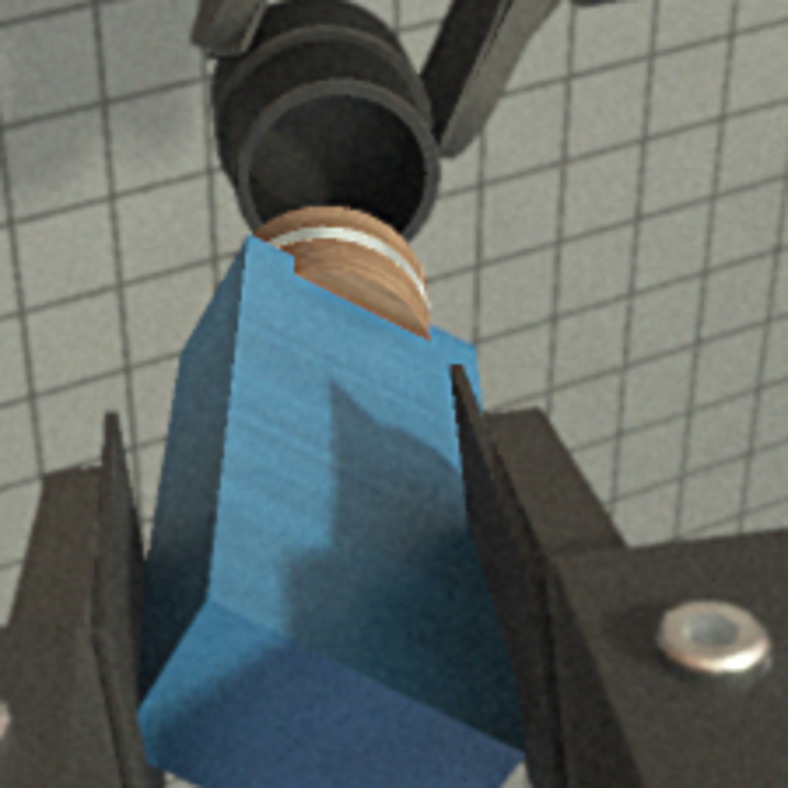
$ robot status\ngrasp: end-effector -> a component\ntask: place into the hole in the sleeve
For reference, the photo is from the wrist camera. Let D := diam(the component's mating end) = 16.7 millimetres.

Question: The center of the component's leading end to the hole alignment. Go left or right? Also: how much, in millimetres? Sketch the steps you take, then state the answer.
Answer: Tip at (327, 272), hole at (337, 178)
Gap along the axis ≈ 26.2 mm
Pushed straight in, it lands at (301, 167)
Its miss has a component of 31.9 px left
Scale that way ≈ 9.88 px/mm
Offset = 31.9 / 9.88 = 3.2 mm
=> 3.2 mm right
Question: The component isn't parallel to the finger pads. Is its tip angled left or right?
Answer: right
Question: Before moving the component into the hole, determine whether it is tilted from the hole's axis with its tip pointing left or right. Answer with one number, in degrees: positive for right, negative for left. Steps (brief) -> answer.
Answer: Tip at (327, 272)
50 mm back along its center line: (318, 649)
If it were straight, that would be at (414, 628)
The difference has a component of 98.5 px left
At about 17.43 px/mm, that's 98.5 / 17.43 = 5.7 mm
Its tail end leans asin(5.7 / 50) = 7° that way, so its tip points right
=> 7
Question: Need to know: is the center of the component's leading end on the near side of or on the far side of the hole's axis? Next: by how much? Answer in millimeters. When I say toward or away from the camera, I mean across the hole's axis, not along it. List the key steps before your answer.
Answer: Tip at (327, 272), hole at (337, 178)
Gap along the axis ≈ 26.2 mm
Pushed straight in, it lands at (301, 167)
Its miss has a component of 20.3 px to the near side
Scale that way ≈ 9.17 px/mm
Offset = 20.3 / 9.17 = 2.2 mm
=> 2.2 mm to the near side
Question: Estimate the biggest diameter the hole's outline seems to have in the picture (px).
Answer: 178
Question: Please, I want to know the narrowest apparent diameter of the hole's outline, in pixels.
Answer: 163
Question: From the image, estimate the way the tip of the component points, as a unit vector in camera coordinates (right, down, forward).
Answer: [0.15, -0.33, 0.93]
